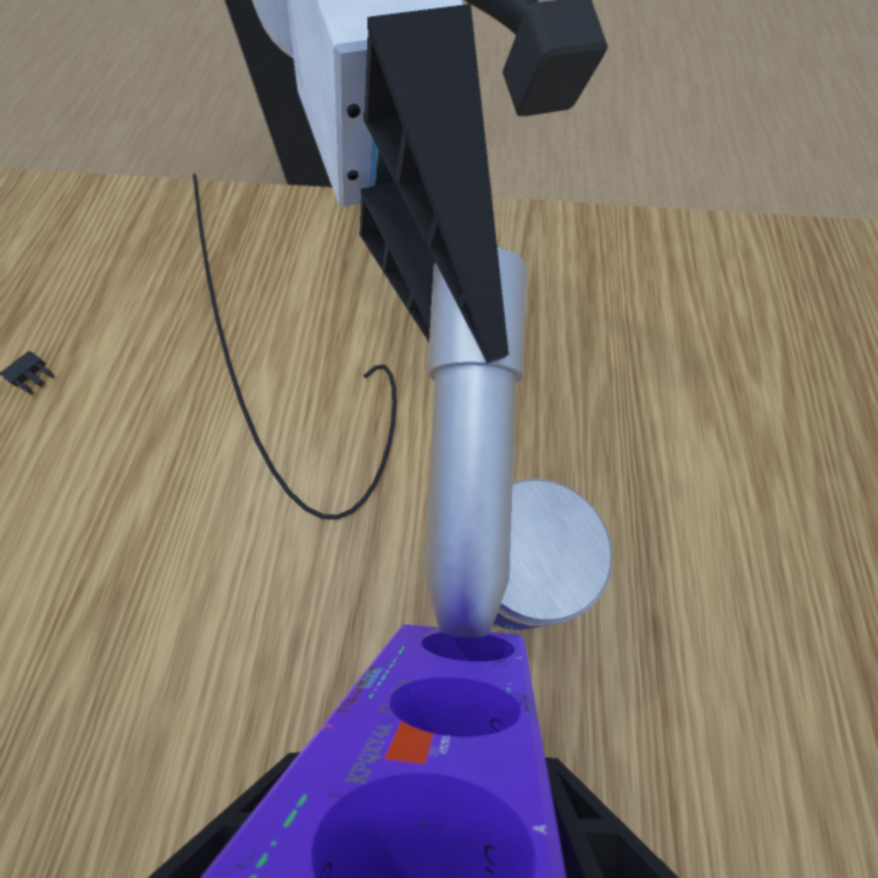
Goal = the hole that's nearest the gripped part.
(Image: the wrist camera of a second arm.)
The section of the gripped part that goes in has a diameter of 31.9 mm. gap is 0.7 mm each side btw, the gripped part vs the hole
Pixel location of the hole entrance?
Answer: (467, 644)

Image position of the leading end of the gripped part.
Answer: (464, 629)

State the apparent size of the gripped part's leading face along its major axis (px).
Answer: 51

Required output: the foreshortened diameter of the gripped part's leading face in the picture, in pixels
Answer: 14

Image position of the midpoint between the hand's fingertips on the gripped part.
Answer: (480, 374)

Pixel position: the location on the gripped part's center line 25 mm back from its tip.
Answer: (467, 560)

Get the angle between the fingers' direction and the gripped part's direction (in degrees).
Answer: 23

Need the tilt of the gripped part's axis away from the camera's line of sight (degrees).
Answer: 75

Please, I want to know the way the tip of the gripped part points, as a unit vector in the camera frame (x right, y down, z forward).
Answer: [-0.05, 0.99, -0.12]

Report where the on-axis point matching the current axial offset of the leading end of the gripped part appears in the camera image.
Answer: (468, 633)

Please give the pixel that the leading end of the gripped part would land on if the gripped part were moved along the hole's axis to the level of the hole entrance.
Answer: (464, 640)

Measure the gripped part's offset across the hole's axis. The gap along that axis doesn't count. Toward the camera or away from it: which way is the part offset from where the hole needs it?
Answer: Away

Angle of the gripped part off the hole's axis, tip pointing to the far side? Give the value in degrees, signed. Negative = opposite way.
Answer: 0

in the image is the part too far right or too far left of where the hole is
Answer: too far left
